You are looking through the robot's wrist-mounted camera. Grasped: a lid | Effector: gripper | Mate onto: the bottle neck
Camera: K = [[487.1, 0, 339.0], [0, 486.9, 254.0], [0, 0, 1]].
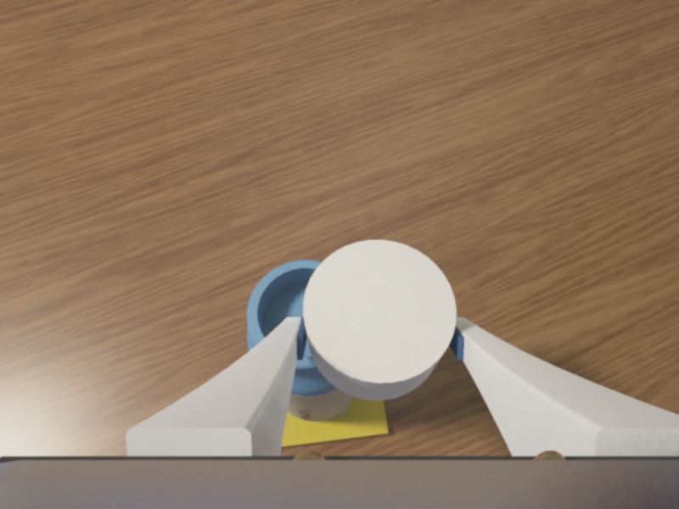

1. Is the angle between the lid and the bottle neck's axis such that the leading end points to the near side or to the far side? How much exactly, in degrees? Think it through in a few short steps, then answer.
Leading end at (374, 332)
20 mm back along its center line: (378, 312)
If it were straight, that would be at (378, 314)
The difference has a component of 2.1 px to the far side
At about 2.91 px/mm, that's 2.1 / 2.91 = 0.7 mm
Its top leans asin(0.7 / 20) = 2° that way, so its leading end points to the near side
Final answer: near side, 2 deg

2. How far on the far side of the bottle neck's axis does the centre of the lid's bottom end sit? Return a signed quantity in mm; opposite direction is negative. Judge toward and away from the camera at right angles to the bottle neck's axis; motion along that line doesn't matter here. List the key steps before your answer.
Leading end at (374, 332), bottle neck at (304, 310)
Gap along the axis ≈ 1.0 mm
Pushed straight on, it lands at (374, 333)
Its miss has a component of 22.3 px to the near side
Scale that way ≈ 2.6 px/mm
Offset = 22.3 / 2.6 = 8.6 mm
Final answer: -8.6

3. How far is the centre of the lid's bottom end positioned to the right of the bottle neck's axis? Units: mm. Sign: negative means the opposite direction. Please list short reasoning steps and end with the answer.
Leading end at (374, 332), bottle neck at (304, 310)
Gap along the axis ≈ 1.0 mm
Pushed straight on, it lands at (374, 333)
Its miss has a component of 70.3 px right
Scale that way ≈ 2.71 px/mm
Offset = 70.3 / 2.71 = 25.9 mm
Final answer: 25.9
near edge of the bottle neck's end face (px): (302, 365)
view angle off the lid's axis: 19 deg
